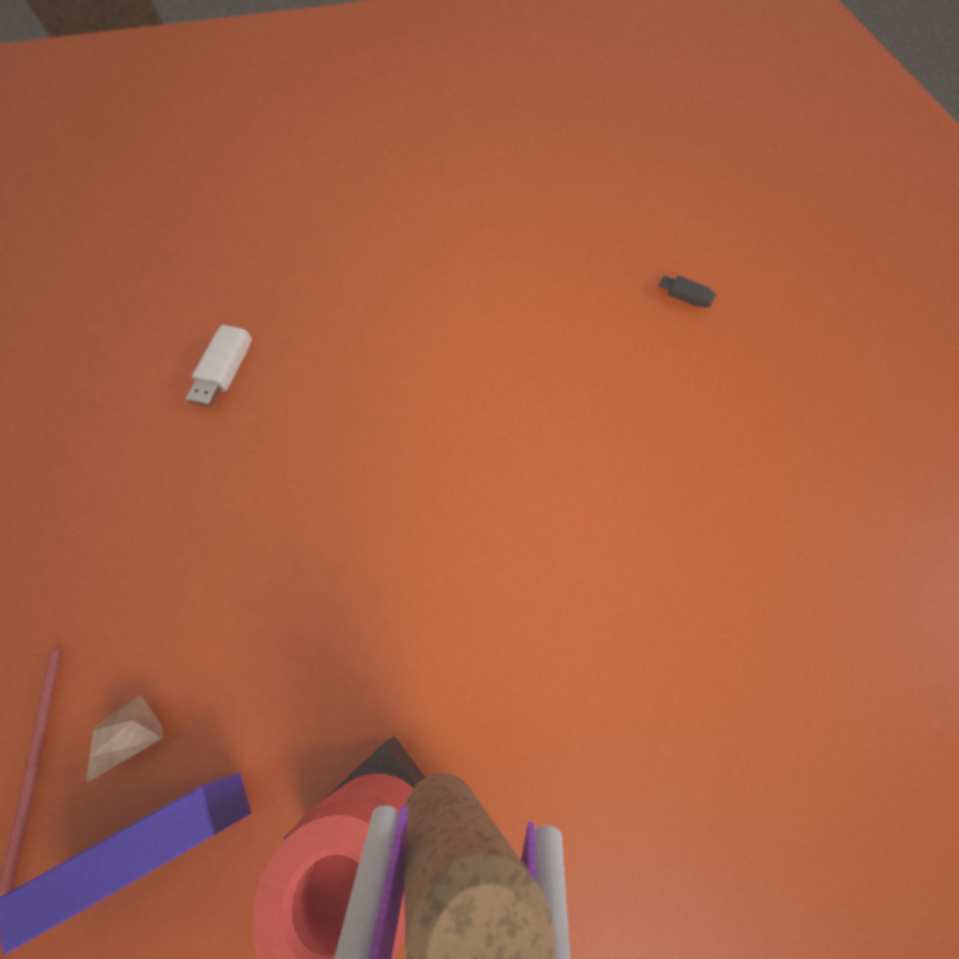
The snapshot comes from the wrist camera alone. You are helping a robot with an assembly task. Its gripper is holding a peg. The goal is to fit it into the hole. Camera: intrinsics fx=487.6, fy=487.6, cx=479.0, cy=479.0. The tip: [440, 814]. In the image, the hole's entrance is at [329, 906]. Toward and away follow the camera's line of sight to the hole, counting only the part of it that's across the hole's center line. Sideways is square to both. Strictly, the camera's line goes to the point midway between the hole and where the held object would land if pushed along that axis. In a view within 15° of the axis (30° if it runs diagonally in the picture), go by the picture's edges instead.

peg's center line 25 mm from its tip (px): [451, 851]
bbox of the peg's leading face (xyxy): [412, 782, 467, 847]
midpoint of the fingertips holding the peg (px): [464, 848]
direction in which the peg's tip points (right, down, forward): [-0.15, 0.39, 0.91]
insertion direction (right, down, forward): [0.00, 0.39, 0.92]
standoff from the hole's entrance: 24.0 mm
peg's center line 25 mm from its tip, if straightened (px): [428, 851]
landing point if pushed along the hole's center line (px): [447, 791]
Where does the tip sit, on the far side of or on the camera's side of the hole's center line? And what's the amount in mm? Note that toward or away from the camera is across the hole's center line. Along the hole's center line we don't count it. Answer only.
33.4 mm to the camera's side
